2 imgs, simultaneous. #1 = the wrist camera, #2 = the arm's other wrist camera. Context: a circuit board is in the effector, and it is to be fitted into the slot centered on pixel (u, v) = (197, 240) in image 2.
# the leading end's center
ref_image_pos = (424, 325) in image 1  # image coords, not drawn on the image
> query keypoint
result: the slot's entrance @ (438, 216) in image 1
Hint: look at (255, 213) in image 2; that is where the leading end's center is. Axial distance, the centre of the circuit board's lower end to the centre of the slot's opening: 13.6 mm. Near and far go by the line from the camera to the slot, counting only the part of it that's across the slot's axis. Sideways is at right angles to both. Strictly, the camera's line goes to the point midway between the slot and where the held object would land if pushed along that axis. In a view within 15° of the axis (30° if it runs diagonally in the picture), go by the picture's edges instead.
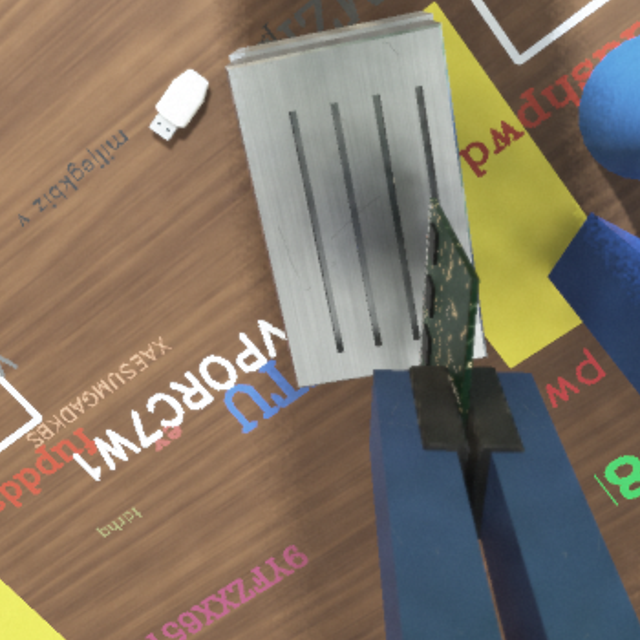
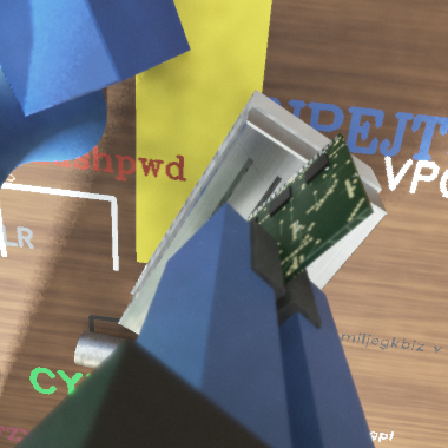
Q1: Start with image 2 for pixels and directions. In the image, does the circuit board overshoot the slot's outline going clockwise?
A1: Yes.
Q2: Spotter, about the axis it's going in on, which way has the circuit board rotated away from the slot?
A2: Clockwise
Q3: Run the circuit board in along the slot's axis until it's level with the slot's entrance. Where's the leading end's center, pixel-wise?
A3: (257, 198)
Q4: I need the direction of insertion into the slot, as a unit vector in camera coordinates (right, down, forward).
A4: [0.08, -0.44, 0.89]
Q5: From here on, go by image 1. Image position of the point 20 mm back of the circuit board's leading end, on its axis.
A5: (434, 358)
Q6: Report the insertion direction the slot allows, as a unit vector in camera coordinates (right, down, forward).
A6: [0.04, -0.31, 0.95]
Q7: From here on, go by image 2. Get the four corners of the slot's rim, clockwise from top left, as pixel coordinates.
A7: (247, 160), (252, 163), (155, 308), (150, 306)
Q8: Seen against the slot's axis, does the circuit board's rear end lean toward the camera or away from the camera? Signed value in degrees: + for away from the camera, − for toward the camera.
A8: 0
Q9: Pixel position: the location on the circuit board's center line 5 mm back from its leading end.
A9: (254, 219)
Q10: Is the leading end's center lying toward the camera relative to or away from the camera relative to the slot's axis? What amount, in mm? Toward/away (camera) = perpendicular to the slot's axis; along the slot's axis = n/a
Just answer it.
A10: Toward, 22.5 mm
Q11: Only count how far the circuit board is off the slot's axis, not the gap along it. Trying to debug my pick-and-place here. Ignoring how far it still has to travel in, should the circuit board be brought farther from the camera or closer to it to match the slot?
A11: Farther
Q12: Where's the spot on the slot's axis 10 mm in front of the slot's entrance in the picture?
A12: (192, 252)
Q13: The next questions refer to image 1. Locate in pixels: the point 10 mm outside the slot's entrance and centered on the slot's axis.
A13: (443, 226)
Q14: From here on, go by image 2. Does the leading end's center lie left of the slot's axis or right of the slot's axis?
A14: Right
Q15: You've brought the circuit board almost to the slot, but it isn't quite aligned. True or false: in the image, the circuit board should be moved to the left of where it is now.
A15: True
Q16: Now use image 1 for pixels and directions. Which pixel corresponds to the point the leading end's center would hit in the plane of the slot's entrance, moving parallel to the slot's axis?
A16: (418, 305)
